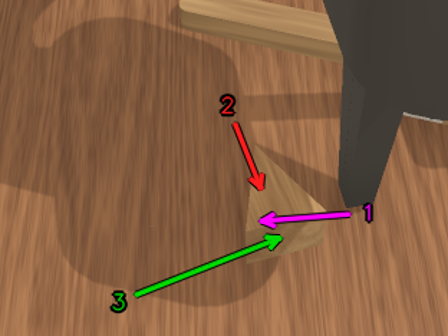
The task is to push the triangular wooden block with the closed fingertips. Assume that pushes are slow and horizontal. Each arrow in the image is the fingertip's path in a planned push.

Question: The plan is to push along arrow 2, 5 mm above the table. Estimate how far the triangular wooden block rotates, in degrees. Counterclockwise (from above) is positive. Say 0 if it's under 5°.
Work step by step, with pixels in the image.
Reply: The push goes from [235, 124] to [260, 187].
In the image, it goes mostly down.
The center of mass is at [274, 211]. Projected to the push's height, it's at [274, 221].
The push's line passes through the center of mass.
Pushing down, through the center of mass, slides it with almost no turn.
Answer: 0
